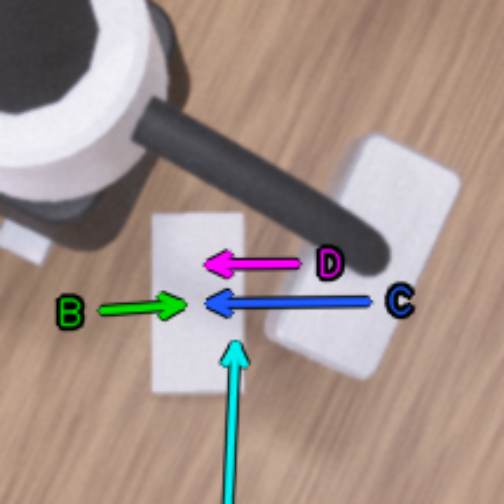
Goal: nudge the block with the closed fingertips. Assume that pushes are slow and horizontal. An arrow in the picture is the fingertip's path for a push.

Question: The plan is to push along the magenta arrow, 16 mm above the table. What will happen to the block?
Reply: It slides, and turns counterclockwise by about 20° (seen from above).
